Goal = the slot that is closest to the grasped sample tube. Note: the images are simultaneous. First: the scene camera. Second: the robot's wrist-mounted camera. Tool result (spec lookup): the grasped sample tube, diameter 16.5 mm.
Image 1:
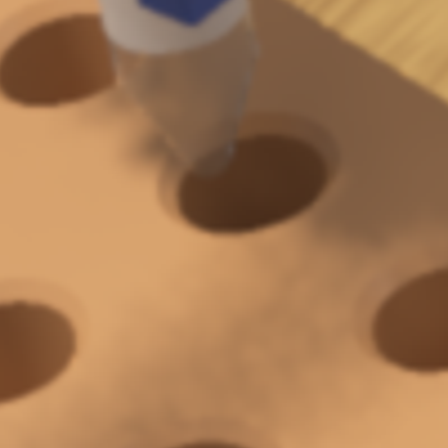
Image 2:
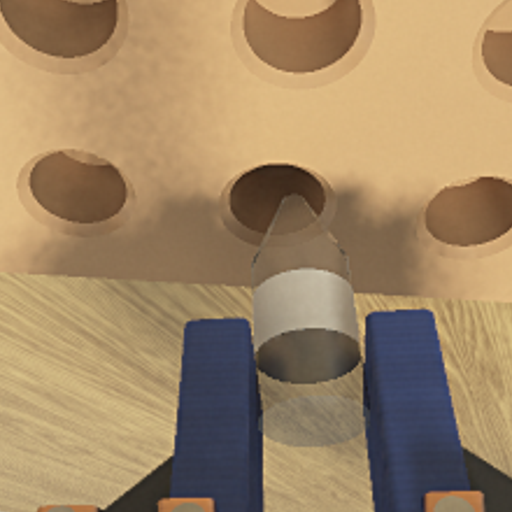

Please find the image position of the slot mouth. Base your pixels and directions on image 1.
(248, 172)
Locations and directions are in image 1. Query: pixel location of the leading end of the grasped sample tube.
(210, 167)
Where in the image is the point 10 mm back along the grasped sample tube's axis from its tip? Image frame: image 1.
(194, 96)
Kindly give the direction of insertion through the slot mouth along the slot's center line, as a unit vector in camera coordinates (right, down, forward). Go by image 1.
[0.21, 0.70, 0.68]
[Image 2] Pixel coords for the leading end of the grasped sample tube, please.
(293, 202)
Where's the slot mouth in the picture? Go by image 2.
(277, 207)
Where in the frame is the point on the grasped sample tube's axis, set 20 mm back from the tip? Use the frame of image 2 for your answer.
(301, 291)
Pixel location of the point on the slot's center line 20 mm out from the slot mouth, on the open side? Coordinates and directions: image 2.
(279, 289)
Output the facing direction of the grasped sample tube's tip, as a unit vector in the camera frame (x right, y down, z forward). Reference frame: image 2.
[-0.02, -0.76, 0.65]
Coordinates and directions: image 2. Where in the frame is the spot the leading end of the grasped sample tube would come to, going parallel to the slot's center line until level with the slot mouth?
(293, 196)
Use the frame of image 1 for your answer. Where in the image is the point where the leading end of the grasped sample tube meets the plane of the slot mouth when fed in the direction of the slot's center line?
(213, 178)
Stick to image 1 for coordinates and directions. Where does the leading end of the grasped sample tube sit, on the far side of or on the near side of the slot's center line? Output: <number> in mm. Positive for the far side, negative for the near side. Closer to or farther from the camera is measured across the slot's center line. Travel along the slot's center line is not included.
1
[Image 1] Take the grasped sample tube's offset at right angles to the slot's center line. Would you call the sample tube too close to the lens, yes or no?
No
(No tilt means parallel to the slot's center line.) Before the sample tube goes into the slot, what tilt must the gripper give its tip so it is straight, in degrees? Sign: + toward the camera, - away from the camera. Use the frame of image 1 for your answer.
-4°
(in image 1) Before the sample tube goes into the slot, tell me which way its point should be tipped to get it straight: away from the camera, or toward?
Away
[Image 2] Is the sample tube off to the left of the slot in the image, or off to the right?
It's off to the right.
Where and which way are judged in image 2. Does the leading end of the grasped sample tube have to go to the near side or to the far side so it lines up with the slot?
far side
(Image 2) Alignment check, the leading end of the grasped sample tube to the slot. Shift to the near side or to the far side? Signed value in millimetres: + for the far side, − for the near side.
3
